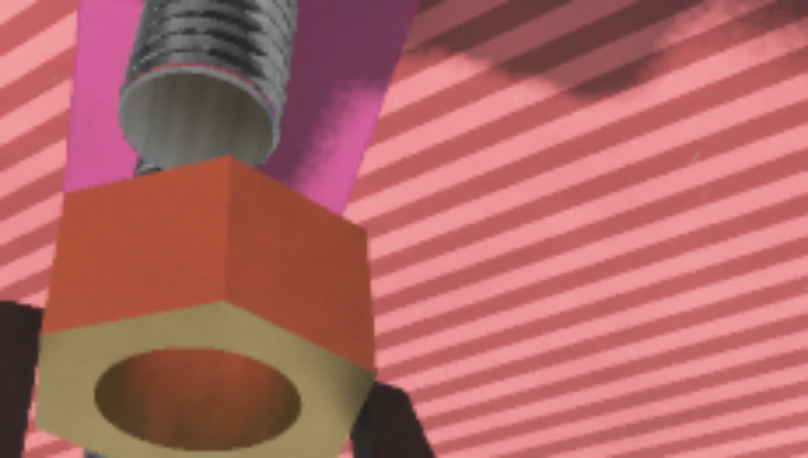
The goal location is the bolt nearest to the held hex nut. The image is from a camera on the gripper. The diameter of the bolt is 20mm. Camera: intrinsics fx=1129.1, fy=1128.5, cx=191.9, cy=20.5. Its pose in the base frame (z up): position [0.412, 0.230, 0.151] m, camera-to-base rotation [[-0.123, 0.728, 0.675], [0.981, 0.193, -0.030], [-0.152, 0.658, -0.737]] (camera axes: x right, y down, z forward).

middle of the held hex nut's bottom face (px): [205, 259]
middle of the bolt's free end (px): [196, 128]
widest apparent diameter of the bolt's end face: 155 px
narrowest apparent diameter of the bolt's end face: 104 px
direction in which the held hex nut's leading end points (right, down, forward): [0.06, -0.68, 0.73]
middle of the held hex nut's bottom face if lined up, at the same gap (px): [177, 222]
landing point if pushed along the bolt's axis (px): [222, 165]
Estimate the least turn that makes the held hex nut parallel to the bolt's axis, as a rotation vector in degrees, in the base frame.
[6, -1, 0]
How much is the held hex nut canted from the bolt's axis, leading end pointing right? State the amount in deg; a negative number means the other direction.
-6
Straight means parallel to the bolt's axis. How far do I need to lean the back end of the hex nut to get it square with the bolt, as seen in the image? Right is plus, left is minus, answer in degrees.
-6°
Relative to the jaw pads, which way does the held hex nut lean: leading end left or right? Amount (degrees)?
left, 1°
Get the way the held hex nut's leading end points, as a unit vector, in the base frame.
[-0.01, -0.10, -0.99]
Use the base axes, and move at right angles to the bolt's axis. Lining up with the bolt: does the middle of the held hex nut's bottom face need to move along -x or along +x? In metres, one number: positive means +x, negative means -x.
-0.0055
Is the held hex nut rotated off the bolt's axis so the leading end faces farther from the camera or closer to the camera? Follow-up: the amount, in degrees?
closer, 1°
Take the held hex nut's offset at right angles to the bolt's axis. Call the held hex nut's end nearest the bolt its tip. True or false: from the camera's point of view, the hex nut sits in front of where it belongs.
False
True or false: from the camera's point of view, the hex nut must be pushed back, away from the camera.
False
